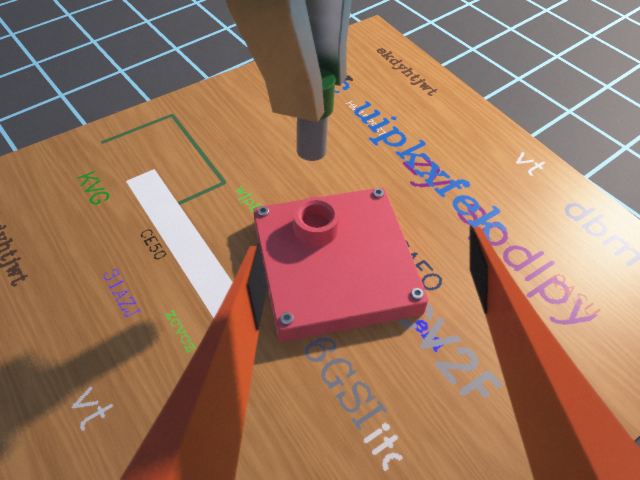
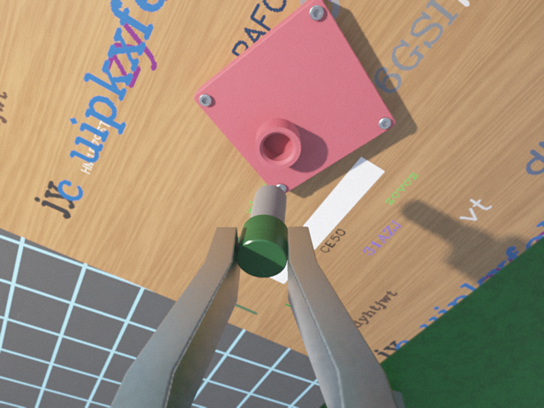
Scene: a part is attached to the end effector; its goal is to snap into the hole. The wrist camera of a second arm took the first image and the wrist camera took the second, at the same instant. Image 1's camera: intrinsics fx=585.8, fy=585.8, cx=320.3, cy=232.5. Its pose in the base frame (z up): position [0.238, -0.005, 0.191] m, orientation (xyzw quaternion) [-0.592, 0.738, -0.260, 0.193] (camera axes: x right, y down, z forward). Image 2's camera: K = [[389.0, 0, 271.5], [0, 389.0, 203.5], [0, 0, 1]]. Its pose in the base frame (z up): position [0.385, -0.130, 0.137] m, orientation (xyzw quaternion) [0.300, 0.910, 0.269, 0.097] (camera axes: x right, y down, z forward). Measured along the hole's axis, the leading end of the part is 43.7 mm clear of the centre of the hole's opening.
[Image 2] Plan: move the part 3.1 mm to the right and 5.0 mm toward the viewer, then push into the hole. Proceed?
No. Swing the part's tail end 4 deg to the right, pivoting on its tip. Then make that move, and push it straight in.
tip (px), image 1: [311, 151]
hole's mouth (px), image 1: [316, 213]
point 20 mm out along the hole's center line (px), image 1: [317, 189]
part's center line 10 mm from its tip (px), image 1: [312, 135]
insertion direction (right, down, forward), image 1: [-0.02, 0.61, 0.79]
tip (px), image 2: [270, 198]
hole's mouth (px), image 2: [277, 148]
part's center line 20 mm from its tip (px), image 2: [266, 224]
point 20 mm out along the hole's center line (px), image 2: [277, 165]
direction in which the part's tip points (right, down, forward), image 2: [0.08, -0.56, 0.82]
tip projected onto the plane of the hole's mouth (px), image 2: [272, 156]
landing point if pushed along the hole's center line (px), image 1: [310, 207]
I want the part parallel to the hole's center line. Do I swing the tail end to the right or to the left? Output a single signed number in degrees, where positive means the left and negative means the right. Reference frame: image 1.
1
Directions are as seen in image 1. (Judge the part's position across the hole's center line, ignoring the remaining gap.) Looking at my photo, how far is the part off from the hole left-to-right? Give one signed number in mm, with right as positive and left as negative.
-3.3 mm
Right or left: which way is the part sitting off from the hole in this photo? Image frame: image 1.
left
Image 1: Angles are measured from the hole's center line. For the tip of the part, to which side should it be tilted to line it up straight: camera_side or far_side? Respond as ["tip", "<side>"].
["tip", "far_side"]
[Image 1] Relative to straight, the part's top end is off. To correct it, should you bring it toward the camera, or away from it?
toward
